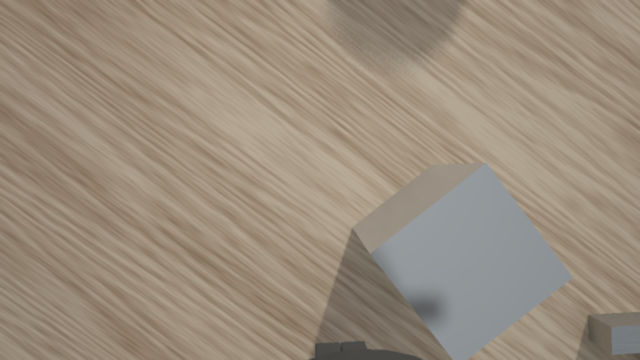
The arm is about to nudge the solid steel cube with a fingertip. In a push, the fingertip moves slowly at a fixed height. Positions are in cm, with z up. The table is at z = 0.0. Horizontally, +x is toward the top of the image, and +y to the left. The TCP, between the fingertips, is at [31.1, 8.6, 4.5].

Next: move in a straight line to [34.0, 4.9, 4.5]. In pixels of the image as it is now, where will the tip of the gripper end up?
[429, 278]

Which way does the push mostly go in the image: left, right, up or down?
right

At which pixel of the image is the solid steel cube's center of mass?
[442, 247]

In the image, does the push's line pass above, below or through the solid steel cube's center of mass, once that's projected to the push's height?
Through it

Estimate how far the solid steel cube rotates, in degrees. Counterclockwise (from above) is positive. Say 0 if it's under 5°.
0
